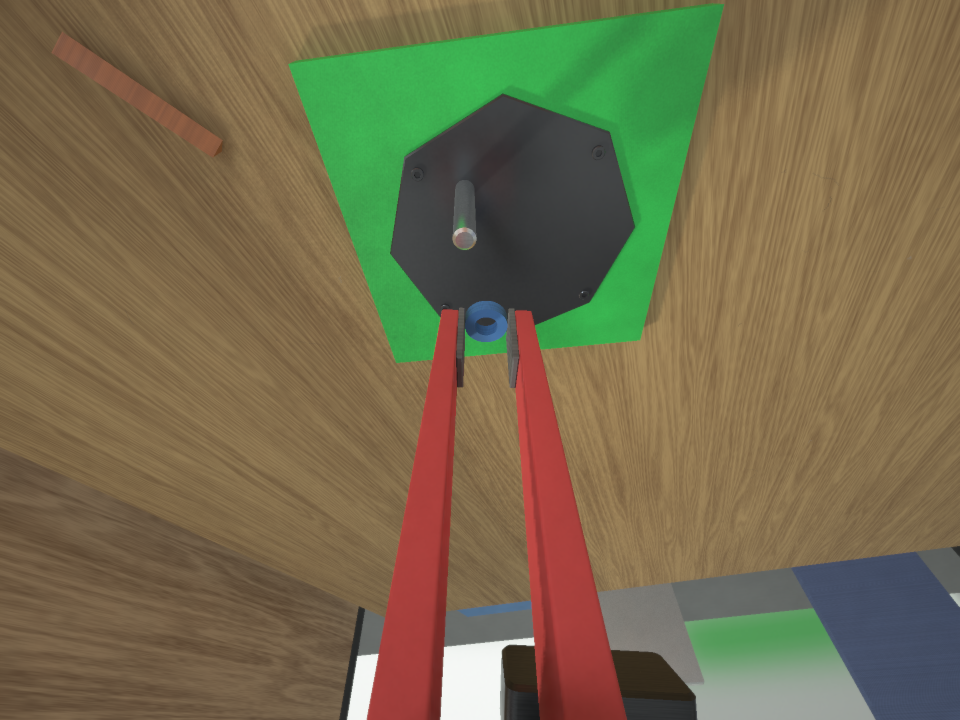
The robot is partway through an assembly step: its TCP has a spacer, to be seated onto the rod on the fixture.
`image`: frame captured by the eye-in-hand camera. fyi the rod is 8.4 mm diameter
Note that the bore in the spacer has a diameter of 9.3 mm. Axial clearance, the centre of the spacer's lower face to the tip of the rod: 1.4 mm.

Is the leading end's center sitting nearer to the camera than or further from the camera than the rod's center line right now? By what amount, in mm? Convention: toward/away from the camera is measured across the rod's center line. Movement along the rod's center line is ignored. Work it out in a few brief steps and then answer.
Leading end at [486, 317], rod at [464, 240]
Gap along the axis ≈ 1.4 mm
Pushed straight on, it lands at [485, 315]
Its miss has a component of 74.9 px further from the camera
Scale that way ≈ 2.26 px/mm
Offset = 74.9 / 2.26 = 33.1 mm
=> further, 33.1 mm
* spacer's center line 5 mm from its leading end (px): [486, 325]
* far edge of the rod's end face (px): [464, 248]
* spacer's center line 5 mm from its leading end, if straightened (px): [486, 324]
